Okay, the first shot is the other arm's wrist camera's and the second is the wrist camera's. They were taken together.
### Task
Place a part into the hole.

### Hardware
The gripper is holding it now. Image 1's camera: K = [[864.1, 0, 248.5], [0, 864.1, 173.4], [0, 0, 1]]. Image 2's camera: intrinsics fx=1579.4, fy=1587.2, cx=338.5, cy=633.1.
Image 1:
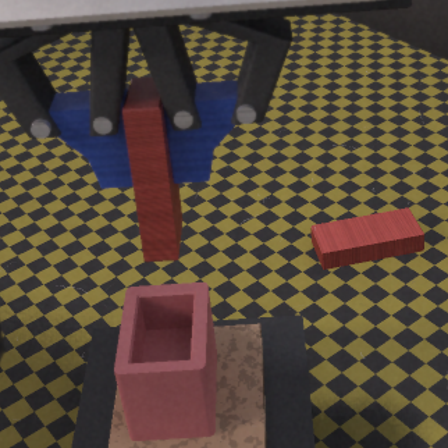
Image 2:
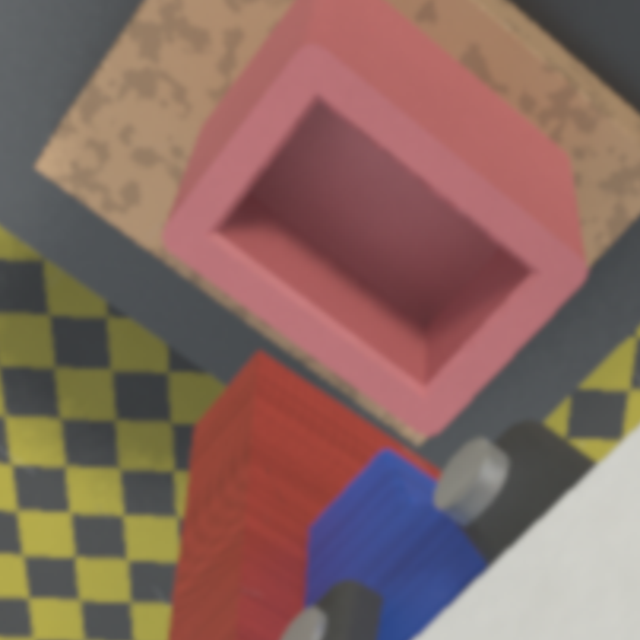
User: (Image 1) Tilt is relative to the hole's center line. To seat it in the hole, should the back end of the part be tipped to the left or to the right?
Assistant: left
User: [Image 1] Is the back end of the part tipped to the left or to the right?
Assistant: right
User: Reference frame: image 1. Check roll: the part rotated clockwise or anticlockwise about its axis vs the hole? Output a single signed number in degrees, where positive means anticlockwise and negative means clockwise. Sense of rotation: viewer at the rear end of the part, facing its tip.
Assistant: 0
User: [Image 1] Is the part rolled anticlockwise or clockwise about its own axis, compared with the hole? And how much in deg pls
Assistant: 0°
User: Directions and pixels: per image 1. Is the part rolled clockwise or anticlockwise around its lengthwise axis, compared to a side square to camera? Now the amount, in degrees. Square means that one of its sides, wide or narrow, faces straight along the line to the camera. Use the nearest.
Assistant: clockwise, 8°
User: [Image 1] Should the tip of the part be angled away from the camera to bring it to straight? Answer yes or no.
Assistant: yes
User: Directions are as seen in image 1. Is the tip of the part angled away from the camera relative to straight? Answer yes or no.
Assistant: no
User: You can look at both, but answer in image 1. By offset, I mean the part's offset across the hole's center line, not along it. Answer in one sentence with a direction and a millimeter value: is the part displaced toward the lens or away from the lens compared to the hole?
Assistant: It is displaced 1.4 mm toward the lens.
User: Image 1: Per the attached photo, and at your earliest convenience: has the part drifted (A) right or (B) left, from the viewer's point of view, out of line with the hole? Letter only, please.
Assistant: A
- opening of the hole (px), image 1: [163, 325]
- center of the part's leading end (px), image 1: [164, 241]
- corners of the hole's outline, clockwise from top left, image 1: [139, 295], [193, 292], [190, 358], [130, 361]
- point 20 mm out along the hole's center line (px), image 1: [154, 273]
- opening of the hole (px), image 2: [374, 254]
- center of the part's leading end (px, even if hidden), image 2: [320, 445]
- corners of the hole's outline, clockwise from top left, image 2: [317, 103], [532, 274], [424, 390], [215, 235]
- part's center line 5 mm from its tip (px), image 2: [319, 479]
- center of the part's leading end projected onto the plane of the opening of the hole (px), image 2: [341, 283]
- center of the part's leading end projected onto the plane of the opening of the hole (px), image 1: [178, 326]
